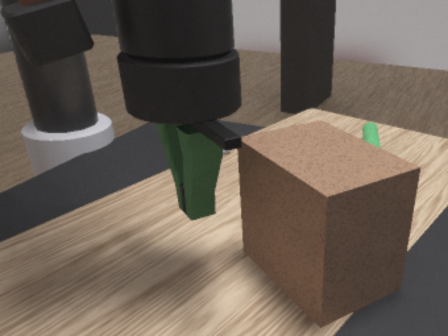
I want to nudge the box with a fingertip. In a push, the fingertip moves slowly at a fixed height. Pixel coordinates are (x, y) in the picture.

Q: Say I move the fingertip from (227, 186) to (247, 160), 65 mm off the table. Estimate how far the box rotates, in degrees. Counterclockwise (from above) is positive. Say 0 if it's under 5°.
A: -19
